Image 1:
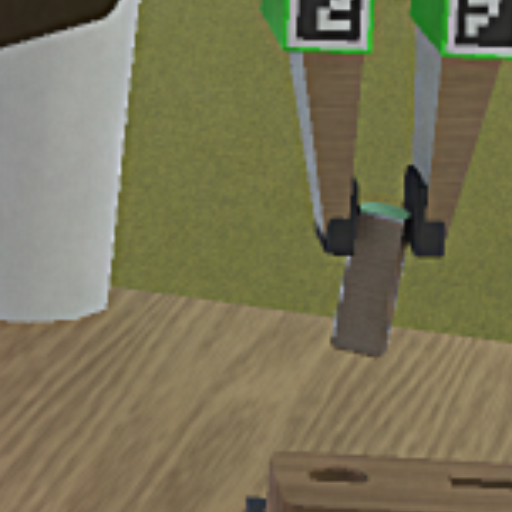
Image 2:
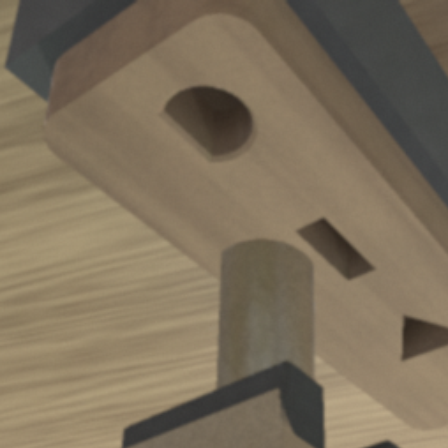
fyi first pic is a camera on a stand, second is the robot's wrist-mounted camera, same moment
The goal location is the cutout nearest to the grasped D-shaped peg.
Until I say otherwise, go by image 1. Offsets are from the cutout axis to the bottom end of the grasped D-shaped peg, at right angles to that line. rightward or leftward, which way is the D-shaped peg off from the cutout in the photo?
rightward
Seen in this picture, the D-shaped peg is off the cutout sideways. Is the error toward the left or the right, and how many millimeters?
Toward the right, 1.4 mm
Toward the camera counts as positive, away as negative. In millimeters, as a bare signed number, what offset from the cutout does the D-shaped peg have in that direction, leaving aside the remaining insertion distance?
-7.8
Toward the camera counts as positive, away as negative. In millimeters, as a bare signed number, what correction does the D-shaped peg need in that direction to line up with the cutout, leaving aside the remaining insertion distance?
7.8
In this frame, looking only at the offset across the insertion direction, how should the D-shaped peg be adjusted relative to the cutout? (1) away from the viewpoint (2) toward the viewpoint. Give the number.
2
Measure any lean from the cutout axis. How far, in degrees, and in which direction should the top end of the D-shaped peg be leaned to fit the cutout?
4.7° to the left
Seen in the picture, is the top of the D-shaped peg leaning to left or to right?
right
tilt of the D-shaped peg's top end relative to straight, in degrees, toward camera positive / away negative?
+2.7°
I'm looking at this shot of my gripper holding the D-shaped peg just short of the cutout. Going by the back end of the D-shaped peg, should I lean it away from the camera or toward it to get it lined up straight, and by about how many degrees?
Away from the camera, 2.7°
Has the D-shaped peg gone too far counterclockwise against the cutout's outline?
No
